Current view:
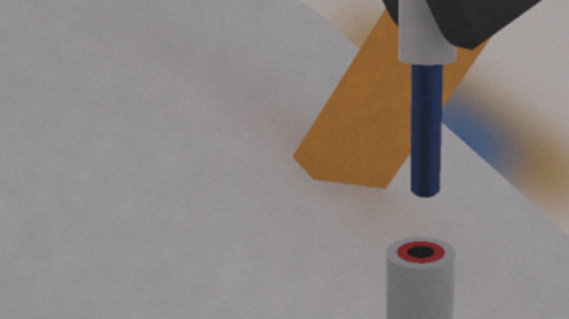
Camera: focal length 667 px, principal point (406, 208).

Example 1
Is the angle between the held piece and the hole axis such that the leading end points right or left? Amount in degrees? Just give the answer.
0°
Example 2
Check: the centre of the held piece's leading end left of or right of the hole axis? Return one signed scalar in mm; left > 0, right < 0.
-0.5
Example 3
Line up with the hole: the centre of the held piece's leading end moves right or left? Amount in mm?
left, 0.5 mm
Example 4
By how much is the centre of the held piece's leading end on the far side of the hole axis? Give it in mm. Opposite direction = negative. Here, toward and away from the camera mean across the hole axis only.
-6.1
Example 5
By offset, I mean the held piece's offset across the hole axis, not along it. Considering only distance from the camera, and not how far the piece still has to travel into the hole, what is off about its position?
It is too close to the camera
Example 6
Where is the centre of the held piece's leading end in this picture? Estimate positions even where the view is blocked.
(425, 193)
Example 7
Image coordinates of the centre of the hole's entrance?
(420, 252)
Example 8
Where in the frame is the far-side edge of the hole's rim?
(421, 245)
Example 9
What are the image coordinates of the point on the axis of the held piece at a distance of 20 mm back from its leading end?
(427, 42)
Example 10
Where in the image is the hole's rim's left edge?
(406, 251)
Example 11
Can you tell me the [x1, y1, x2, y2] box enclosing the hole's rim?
[406, 245, 434, 258]
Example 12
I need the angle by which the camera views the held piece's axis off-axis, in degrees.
68°
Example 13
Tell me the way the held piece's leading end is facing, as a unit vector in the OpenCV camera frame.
[0.00, 0.92, 0.40]
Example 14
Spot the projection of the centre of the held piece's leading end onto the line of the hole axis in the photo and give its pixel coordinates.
(421, 177)
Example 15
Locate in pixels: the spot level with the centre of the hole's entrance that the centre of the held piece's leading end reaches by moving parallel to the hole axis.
(423, 271)
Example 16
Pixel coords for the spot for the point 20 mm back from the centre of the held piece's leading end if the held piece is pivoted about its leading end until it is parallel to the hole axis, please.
(427, 42)
